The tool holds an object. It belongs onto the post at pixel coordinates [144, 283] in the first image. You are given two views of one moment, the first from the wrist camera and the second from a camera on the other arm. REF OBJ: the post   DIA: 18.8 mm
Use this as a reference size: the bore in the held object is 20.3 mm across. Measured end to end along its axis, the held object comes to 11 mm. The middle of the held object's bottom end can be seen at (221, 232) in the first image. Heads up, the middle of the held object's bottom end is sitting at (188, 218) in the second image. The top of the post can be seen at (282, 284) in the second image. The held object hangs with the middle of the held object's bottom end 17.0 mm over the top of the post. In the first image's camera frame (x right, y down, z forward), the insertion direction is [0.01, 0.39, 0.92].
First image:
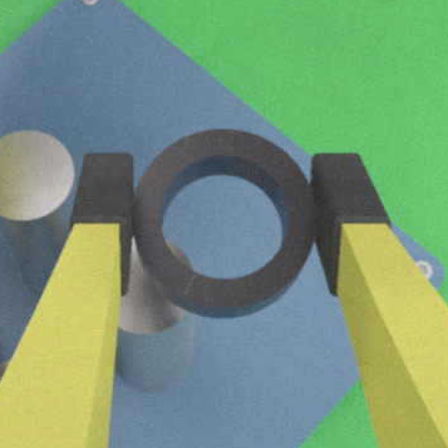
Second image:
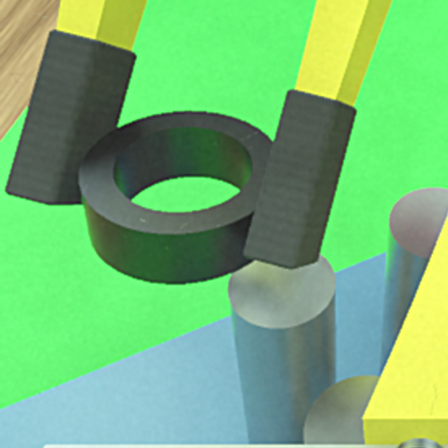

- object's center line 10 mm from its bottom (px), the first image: (223, 217)
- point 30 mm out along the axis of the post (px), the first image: (138, 229)
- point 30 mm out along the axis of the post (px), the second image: (274, 166)
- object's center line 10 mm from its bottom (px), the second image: (184, 171)
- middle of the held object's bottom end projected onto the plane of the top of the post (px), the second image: (199, 282)
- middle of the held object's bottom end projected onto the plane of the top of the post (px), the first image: (218, 262)
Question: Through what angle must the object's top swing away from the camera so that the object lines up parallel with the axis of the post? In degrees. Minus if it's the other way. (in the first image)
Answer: 6
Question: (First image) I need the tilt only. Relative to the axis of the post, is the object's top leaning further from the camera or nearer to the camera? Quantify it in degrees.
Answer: nearer, 6 deg
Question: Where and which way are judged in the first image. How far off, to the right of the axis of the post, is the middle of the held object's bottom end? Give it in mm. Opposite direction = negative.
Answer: 13.6
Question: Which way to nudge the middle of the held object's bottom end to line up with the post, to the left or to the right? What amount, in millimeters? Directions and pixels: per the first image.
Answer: left, 13.6 mm
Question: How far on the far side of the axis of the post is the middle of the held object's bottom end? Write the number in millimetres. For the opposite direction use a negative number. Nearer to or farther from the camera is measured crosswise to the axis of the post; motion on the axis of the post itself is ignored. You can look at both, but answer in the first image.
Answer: 4.2
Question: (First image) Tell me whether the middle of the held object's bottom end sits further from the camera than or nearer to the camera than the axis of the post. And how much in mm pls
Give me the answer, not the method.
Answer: further, 4.2 mm
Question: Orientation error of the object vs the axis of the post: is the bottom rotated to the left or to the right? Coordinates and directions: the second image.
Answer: left
